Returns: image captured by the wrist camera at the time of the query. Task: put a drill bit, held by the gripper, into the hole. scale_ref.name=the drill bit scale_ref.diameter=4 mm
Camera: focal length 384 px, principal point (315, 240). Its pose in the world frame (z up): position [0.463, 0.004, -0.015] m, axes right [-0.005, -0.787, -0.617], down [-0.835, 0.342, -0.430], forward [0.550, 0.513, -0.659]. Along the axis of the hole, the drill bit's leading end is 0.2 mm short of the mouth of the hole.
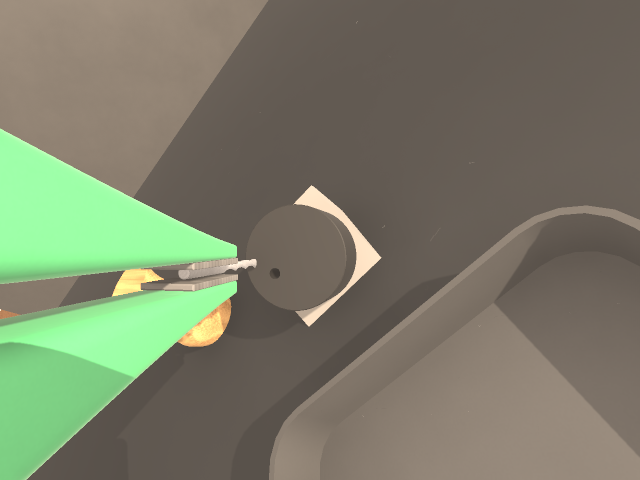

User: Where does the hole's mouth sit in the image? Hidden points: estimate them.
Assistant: (274, 273)
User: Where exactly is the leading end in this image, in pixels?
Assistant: (254, 263)
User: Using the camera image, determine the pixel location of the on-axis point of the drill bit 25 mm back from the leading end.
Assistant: (230, 266)
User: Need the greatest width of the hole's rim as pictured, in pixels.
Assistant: 11
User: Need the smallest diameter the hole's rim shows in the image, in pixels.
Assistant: 10
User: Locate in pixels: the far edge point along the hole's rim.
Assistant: (269, 274)
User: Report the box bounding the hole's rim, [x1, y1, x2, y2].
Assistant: [269, 267, 280, 279]
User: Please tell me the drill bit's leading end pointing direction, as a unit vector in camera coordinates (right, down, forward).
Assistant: [0.24, 0.00, 0.97]
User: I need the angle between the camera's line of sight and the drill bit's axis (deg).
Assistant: 23
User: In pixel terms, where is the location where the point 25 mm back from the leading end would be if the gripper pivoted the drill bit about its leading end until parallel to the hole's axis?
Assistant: (228, 265)
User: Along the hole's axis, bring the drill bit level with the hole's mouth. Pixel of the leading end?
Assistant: (254, 263)
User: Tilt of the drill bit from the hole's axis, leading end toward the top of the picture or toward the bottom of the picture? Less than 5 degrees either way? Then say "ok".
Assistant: ok
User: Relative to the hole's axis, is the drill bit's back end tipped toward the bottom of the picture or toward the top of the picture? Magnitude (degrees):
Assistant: 1 degree down
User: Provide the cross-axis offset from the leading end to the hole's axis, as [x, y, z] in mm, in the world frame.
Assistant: [-5.5, -7.5, -6.0]
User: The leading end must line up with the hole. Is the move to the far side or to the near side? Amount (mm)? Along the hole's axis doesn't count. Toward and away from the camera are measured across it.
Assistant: 9.3 mm to the near side
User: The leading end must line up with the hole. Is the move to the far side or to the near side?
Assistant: near side
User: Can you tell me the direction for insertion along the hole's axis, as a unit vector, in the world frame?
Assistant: [0.52, 0.28, -0.81]
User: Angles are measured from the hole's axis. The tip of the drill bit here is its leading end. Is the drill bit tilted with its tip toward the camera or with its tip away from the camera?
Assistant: It's tilted 2° with its tip away from the camera.
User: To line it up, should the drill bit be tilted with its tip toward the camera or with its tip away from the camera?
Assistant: Tilt it 2° with its tip toward the camera.
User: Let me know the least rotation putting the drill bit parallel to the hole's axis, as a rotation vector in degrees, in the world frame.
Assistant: [-2, 1, -1]
